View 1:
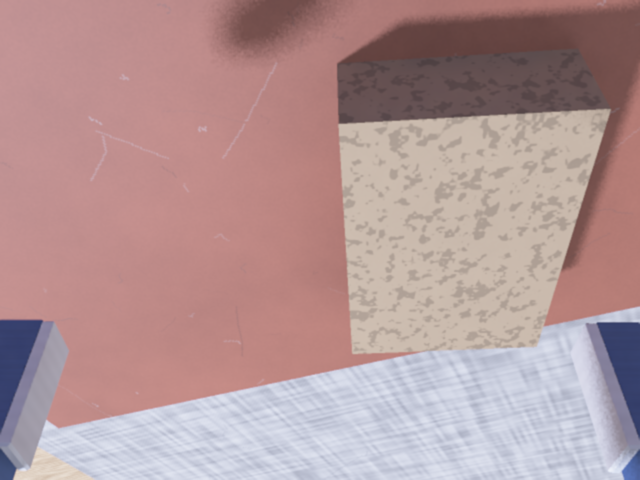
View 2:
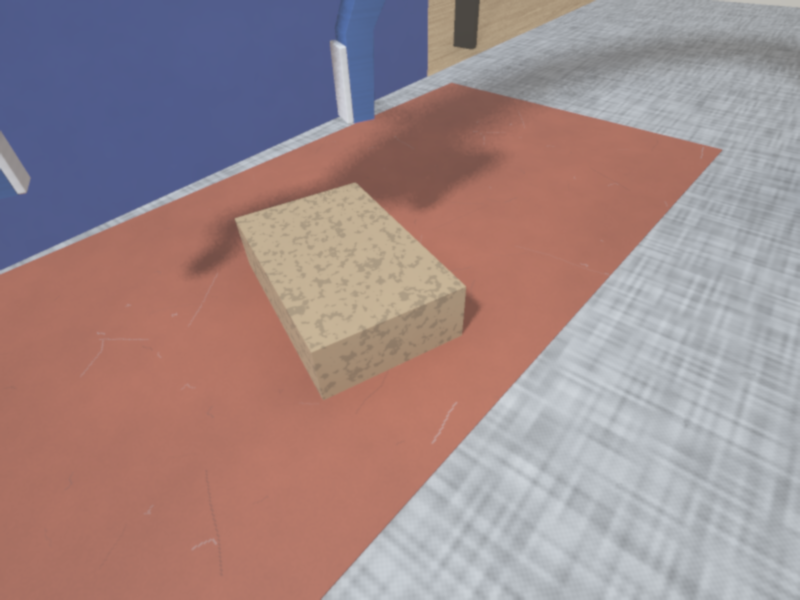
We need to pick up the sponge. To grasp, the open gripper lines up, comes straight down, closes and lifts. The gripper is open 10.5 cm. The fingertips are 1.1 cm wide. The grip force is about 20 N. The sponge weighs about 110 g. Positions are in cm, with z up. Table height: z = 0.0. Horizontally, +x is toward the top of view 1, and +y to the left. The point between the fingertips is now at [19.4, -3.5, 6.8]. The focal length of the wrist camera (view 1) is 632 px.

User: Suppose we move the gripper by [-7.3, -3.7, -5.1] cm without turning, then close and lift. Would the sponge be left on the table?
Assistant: Yes

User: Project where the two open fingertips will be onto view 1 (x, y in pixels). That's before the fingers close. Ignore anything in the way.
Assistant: [274, 337] and [580, 338]

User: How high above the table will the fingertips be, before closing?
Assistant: 1.7 cm
